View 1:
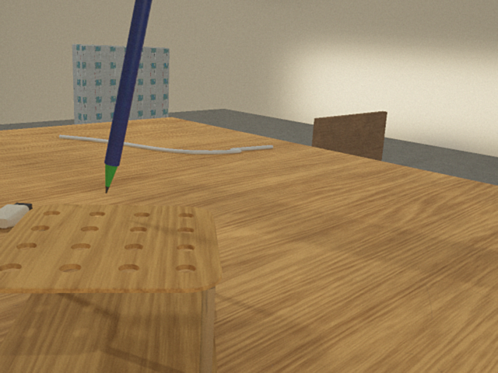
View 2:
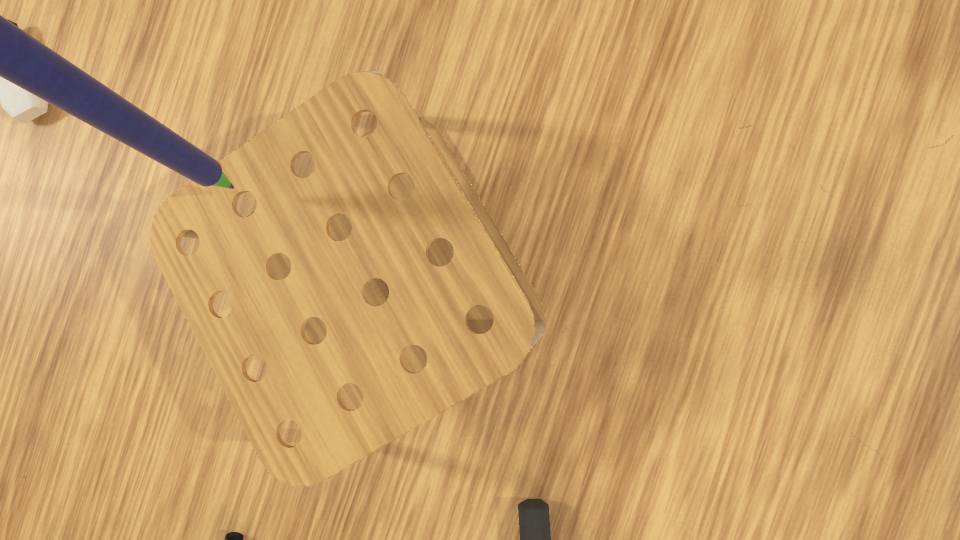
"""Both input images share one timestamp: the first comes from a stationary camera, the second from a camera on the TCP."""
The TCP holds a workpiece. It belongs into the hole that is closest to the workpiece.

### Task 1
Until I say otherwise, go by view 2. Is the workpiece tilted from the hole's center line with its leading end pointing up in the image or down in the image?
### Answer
down
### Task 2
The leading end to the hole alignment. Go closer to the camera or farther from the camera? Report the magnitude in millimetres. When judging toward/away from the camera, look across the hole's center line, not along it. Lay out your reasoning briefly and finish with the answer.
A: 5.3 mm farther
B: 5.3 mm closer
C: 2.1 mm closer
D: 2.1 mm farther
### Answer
View 2: leading end at (232, 187), hole at (244, 204)
View 1: leading end at (106, 193), hole at (97, 214)
Let g be the gap along the axis, d the offset away from view 2's camera, and s the offset downward in view 2
s ≈ -3.8 mm
In view 2 it looks 3.9 mm out along the axis: 0.55 g + 0.84 d + 0.02 s = 3.9
In view 1 it looks 10.1 mm out along the axis: 0.95 g + 0.26 d - 0.18 s = 10.1
Solving: g = 10.5 mm, d = -2.1 mm
Answer: D
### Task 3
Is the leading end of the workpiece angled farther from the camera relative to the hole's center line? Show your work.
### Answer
Leading end at (232, 187)
50 mm back along its center line: (121, 120)
If it were straight, that would be at (78, 143)
The difference has a component of 32.2 px closer to the camera
At about 4.49 px/mm, that's 32.2 / 4.49 = 7.2 mm
Its rear end leans asin(7.2 / 50) = 8° that way, so its leading end points farther from the camera
Answer: yes
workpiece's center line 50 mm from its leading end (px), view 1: (125, 93)
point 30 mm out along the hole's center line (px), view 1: (96, 154)
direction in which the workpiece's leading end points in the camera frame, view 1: [-0.25, 0.94, 0.24]
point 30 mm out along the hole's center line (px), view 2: (174, 187)
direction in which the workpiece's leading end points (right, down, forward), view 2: [0.00, 0.12, 0.99]
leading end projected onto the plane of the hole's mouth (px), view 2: (253, 193)
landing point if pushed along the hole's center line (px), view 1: (106, 213)
